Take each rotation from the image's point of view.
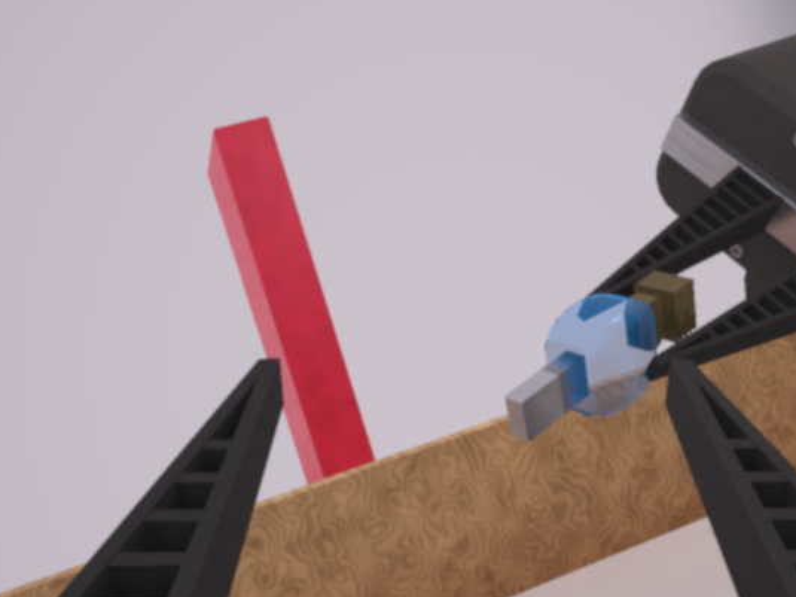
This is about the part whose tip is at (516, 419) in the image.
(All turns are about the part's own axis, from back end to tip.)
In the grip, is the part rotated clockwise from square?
no
